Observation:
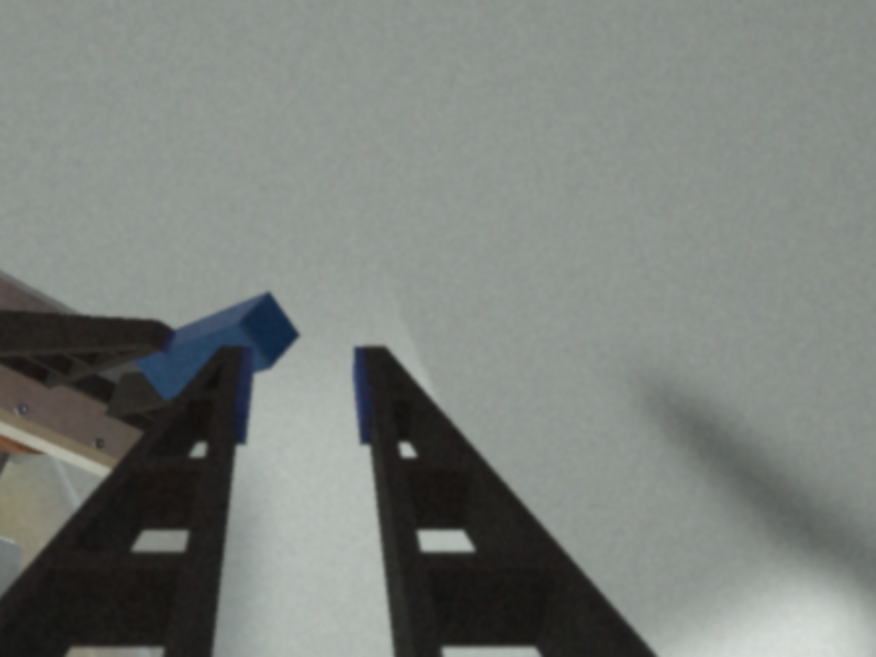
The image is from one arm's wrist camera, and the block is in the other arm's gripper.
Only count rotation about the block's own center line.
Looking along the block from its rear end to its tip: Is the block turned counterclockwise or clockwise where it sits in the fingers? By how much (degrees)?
25.0° counterclockwise
